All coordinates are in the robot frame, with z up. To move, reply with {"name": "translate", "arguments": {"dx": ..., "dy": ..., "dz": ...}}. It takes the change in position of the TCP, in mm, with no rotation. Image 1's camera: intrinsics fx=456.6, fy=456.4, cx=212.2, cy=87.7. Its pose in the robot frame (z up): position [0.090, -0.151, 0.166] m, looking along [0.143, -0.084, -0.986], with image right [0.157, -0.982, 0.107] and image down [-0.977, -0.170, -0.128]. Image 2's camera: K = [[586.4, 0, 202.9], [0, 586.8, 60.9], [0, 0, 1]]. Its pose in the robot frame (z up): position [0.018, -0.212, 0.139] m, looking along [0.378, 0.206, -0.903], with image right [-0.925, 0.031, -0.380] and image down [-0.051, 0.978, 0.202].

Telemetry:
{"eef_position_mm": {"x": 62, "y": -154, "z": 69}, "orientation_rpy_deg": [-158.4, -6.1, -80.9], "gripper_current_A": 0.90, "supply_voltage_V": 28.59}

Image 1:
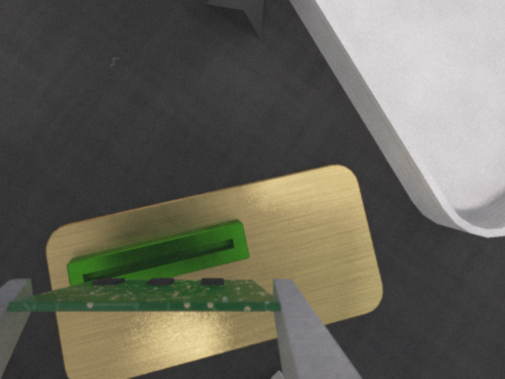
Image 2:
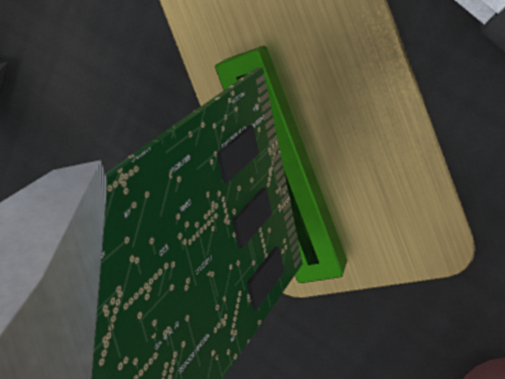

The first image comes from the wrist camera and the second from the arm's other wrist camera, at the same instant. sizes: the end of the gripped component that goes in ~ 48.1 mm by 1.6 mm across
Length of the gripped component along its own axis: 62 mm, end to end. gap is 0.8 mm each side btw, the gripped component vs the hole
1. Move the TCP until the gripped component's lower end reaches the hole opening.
{"name": "translate", "arguments": {"dx": 3, "dy": 5, "dz": -10}}
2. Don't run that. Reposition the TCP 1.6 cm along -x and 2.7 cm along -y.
{"name": "translate", "arguments": {"dx": -16, "dy": -27, "dz": 0}}
